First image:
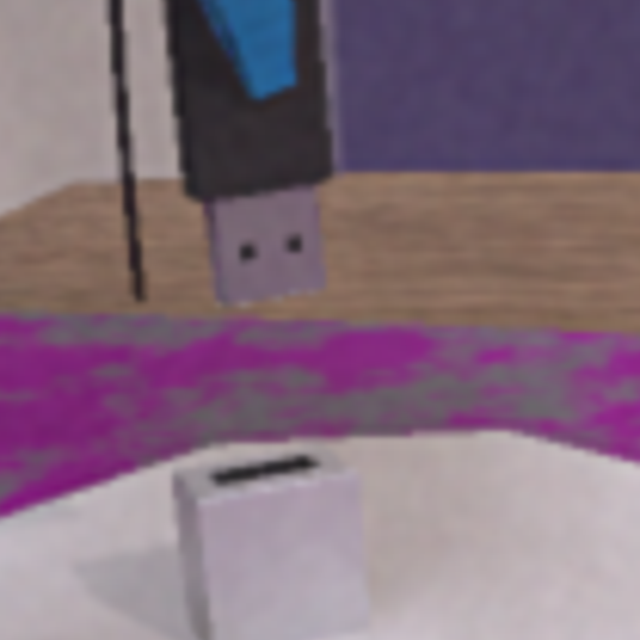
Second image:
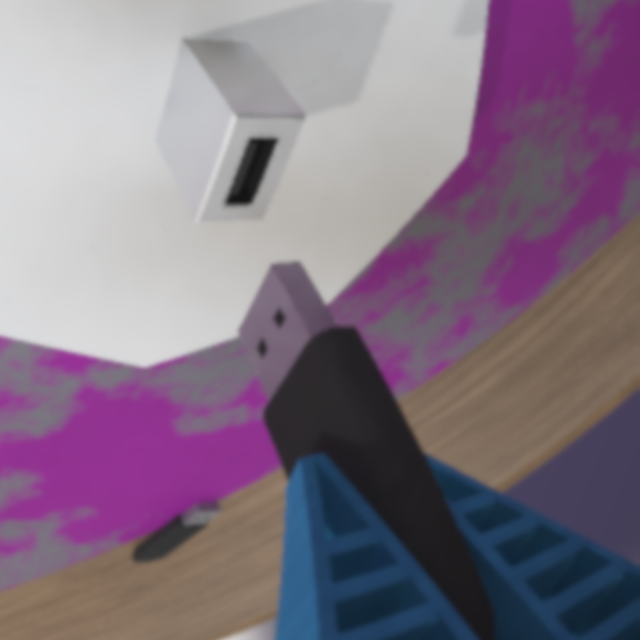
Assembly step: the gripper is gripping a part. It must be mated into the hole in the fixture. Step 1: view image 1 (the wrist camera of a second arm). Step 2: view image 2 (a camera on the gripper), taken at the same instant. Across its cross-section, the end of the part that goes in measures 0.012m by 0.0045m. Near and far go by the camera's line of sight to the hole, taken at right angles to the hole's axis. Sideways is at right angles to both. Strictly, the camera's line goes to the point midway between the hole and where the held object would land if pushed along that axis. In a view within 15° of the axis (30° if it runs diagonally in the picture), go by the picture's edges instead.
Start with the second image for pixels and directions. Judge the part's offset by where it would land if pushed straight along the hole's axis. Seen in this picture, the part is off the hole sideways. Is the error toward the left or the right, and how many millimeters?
Toward the left, 6 mm
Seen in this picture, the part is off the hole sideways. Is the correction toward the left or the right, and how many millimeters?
Toward the right, 6 mm
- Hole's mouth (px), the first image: [263, 470]
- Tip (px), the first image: [270, 295]
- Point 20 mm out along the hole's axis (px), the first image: [250, 307]
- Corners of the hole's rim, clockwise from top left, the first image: [207, 473], [306, 455], [320, 467], [219, 486]
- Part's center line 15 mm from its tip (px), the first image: [256, 162]
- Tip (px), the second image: [267, 296]
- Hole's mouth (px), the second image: [251, 172]
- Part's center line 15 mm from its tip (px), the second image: [317, 394]
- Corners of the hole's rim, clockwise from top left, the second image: [249, 137], [279, 137], [252, 204], [223, 205]
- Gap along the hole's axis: 23 mm
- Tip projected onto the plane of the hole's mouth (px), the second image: [205, 174]
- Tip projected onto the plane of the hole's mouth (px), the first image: [285, 489]
